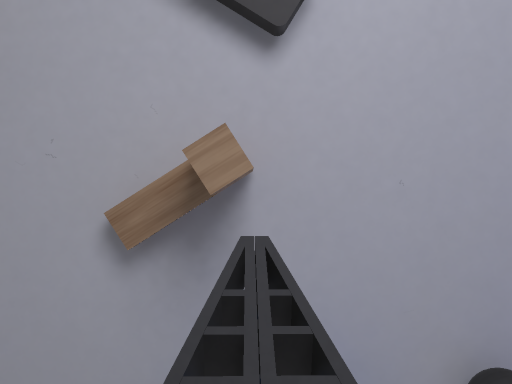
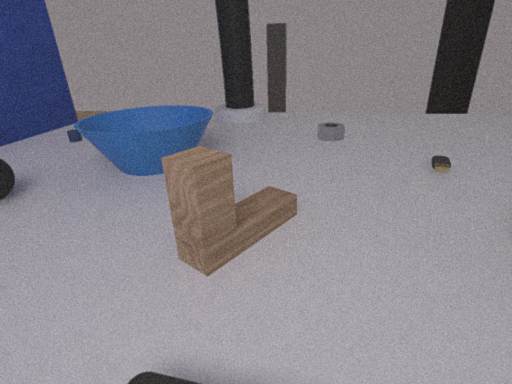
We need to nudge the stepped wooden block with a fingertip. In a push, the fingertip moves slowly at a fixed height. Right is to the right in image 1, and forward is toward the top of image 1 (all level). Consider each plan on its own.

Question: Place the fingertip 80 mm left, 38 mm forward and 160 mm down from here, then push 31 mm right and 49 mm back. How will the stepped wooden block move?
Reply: It slides, and turns counterclockwise by about 45° (seen from above).

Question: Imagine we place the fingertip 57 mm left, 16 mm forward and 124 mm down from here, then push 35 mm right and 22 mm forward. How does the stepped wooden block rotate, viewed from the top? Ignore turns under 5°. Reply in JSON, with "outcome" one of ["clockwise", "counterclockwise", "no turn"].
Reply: {"outcome": "clockwise"}

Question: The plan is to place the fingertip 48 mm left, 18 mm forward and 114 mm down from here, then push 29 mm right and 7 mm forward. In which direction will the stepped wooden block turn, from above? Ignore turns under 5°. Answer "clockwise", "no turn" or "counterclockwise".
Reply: no turn

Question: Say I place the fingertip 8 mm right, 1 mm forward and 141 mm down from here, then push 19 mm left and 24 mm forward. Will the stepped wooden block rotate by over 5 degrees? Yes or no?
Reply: Yes

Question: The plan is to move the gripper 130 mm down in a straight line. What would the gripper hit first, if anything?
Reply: Nothing

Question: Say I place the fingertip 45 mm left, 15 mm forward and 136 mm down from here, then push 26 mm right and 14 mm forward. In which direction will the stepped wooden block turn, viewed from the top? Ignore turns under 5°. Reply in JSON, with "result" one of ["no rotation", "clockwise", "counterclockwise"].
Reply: {"result": "no rotation"}

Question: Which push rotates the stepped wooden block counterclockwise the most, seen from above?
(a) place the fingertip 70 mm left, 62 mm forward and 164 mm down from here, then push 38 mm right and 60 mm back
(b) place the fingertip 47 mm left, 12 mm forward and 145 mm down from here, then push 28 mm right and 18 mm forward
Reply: (a)

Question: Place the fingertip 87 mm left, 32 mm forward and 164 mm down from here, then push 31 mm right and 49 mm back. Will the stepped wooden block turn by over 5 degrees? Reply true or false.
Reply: true

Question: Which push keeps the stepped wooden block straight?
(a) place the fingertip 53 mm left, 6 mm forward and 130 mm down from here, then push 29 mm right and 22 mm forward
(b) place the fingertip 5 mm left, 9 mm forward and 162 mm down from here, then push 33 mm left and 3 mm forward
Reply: (a)

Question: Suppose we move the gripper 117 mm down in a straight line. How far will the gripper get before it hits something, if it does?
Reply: All the way
